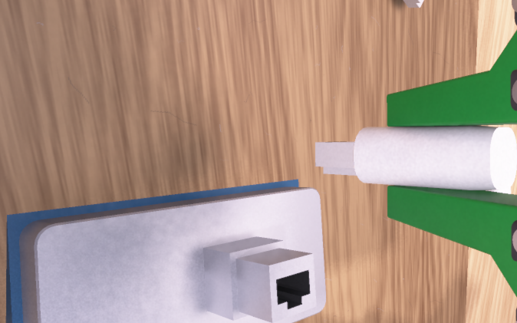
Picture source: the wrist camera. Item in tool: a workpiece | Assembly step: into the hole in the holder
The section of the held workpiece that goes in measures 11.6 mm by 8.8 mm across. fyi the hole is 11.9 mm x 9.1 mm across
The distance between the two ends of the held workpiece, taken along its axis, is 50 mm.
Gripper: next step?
Swing the workpiece's tail end 7° nearer to the camera, pivoting on its tip. Shift the workpiece 38 mm toward the bottom of the picture. Then guide it straight in.

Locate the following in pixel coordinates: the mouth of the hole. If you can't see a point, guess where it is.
x=293, y=286

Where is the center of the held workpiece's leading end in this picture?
x=328, y=153

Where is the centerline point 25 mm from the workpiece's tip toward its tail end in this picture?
x=405, y=155

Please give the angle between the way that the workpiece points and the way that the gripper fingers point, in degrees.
24°

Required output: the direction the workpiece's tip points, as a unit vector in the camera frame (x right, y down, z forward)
[-0.79, 0.00, 0.61]

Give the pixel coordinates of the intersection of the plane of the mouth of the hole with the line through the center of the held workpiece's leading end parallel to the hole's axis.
x=306, y=154
